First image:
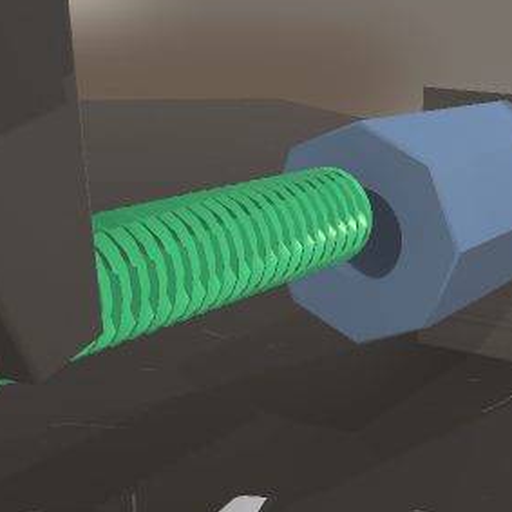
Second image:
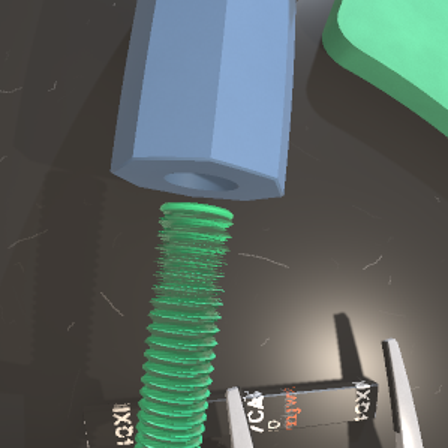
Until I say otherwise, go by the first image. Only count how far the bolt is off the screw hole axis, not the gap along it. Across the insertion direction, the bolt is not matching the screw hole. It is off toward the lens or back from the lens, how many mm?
Toward the lens, 1.5 mm.

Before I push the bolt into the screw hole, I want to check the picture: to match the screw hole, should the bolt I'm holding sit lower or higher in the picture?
lower

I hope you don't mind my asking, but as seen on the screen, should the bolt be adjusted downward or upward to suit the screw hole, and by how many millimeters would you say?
Downward, 5.9 mm
